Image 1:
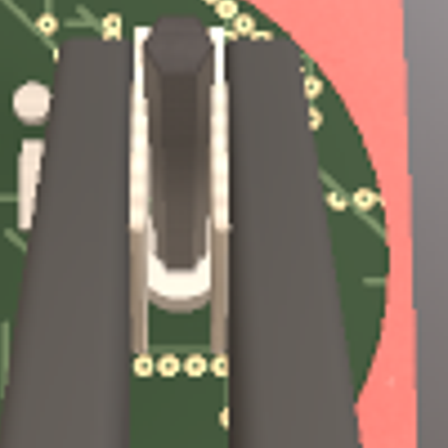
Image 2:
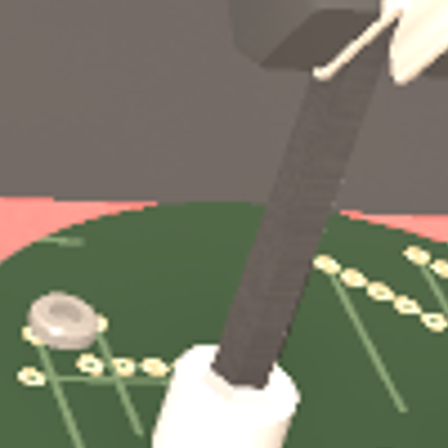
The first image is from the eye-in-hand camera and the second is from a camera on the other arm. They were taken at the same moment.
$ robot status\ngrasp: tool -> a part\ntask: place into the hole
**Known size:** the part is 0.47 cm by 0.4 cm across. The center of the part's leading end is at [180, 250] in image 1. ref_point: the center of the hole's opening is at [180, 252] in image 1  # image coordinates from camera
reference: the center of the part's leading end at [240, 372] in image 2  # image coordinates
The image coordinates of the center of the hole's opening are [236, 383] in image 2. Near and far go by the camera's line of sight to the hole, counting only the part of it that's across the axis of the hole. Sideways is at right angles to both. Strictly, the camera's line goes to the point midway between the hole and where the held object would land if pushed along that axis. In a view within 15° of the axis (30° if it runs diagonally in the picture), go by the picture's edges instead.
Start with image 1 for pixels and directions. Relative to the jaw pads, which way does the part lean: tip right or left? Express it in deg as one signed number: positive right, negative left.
0
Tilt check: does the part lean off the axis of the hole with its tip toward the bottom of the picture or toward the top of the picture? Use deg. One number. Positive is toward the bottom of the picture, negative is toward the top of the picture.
0
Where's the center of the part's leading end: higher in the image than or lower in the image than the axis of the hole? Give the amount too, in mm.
0 mm
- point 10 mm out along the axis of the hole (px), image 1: [180, 227]
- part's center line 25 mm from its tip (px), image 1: [179, 179]
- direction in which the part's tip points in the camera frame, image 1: [0.00, 0.29, 0.96]
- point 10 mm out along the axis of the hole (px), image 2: [276, 271]
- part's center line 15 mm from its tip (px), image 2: [301, 200]
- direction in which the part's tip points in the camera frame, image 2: [-0.17, 0.81, 0.56]
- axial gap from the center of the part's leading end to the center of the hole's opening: 1 mm
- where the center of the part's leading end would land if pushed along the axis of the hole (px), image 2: [236, 383]
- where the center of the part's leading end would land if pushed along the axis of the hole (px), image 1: [180, 253]
